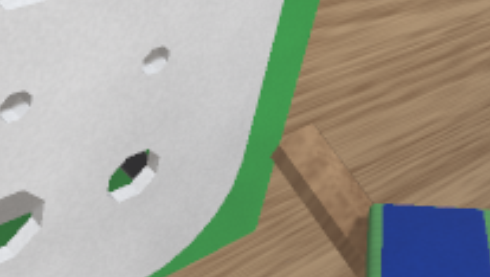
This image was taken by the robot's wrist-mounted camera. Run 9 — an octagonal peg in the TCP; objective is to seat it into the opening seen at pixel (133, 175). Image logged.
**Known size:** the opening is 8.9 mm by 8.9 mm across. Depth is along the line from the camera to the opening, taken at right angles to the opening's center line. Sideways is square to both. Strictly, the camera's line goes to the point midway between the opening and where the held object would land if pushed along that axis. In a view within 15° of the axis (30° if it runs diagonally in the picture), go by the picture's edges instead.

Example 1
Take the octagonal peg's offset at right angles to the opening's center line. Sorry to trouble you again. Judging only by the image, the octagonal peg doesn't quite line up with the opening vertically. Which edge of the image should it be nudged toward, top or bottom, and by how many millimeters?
Bottom, 20 mm
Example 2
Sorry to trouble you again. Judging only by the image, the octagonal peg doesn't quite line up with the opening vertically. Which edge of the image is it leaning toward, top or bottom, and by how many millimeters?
Top, 20 mm
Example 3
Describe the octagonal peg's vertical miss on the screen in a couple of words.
Too far up
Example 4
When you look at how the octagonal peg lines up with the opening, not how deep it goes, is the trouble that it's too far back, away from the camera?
Yes
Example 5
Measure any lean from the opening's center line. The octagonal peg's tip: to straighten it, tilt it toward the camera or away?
Away, by 12.7°.
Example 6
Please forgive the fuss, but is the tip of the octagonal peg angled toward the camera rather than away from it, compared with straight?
Yes
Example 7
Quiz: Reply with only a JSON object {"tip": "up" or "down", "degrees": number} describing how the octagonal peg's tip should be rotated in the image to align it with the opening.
{"tip": "down", "degrees": 11.5}
